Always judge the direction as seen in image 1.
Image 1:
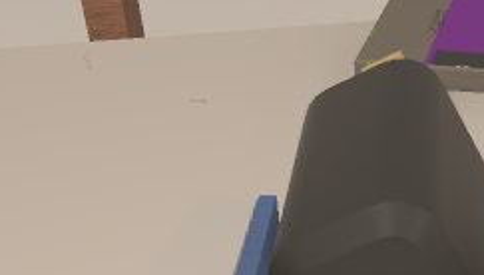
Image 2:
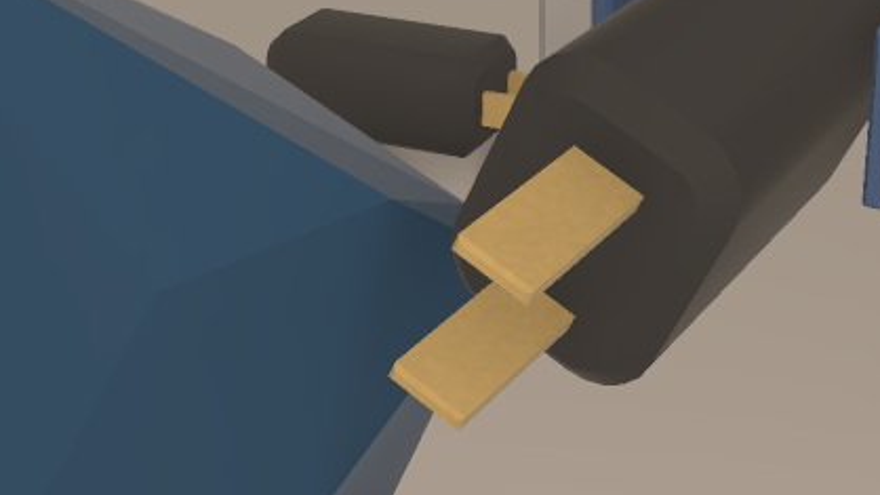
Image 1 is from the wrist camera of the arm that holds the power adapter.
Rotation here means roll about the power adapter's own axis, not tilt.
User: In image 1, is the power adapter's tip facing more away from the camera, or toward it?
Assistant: Away

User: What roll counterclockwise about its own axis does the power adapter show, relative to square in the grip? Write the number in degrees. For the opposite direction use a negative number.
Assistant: +25.6
